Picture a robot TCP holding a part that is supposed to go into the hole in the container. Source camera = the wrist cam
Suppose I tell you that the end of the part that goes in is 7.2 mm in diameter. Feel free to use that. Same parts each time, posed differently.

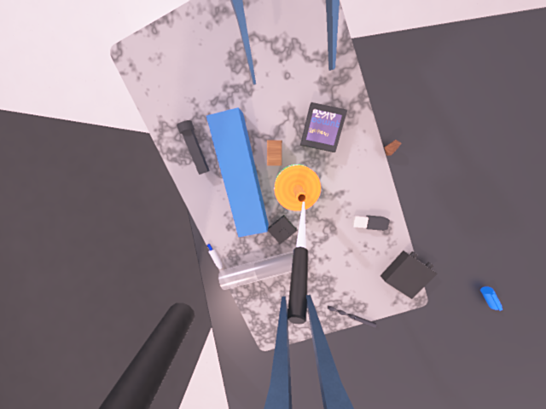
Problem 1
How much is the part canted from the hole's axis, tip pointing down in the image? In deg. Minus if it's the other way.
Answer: -27
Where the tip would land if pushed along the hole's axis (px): (301, 197)

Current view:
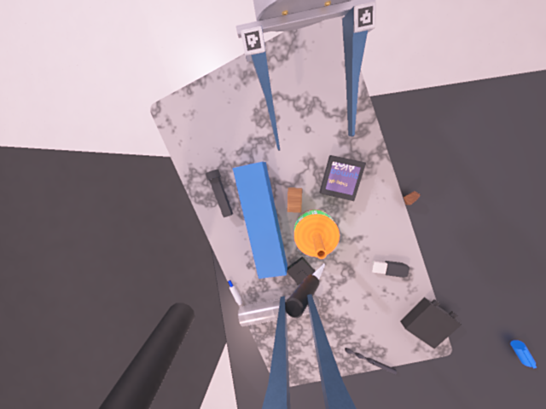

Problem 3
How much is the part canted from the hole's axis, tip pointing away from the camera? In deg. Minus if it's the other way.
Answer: 16
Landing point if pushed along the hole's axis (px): (322, 257)

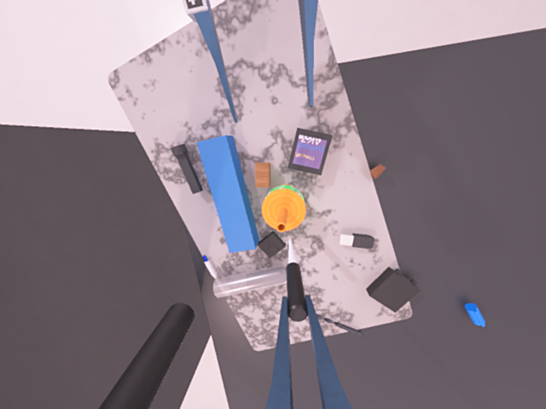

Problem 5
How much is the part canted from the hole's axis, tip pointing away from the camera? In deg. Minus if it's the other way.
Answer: 3
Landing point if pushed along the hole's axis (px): (290, 232)

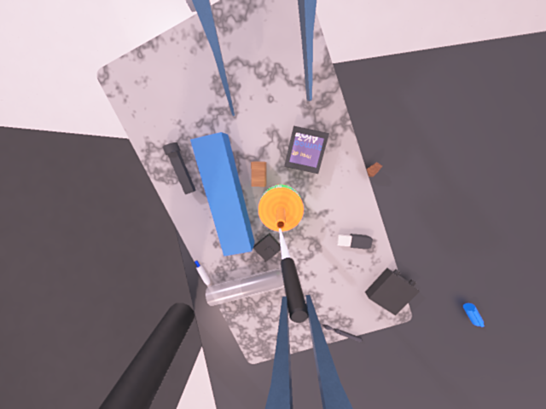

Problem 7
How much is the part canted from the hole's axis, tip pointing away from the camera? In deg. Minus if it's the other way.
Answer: -7
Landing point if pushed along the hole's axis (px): (279, 226)

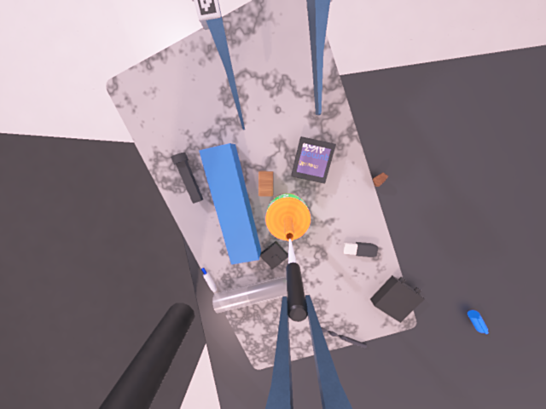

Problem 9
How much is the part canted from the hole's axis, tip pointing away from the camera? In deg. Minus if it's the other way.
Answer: 0
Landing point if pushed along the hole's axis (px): (289, 236)

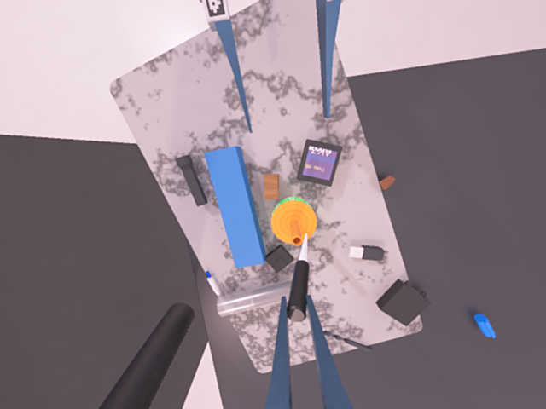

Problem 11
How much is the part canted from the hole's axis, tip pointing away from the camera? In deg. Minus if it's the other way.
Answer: -2
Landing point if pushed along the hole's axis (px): (305, 231)

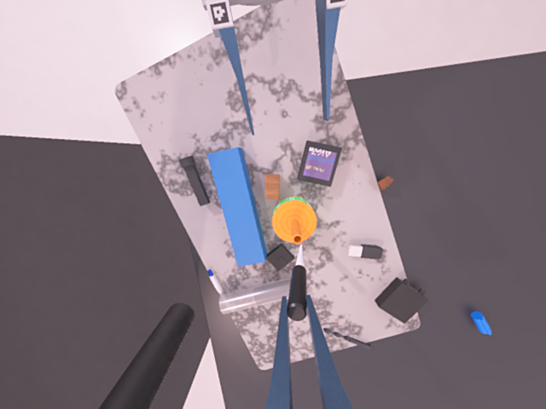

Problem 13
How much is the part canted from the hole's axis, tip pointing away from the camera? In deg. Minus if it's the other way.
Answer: 5
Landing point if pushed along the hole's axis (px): (299, 240)

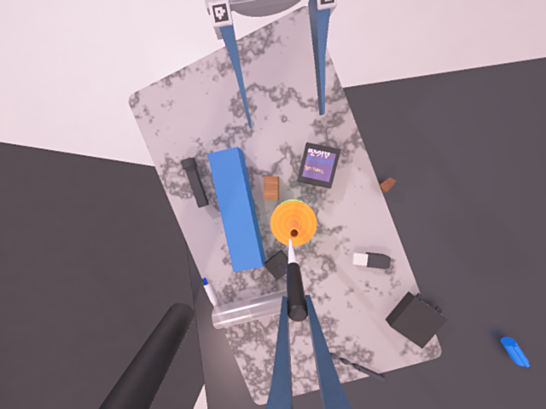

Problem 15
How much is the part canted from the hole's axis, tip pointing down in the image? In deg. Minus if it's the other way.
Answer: -9
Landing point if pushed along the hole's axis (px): (290, 239)
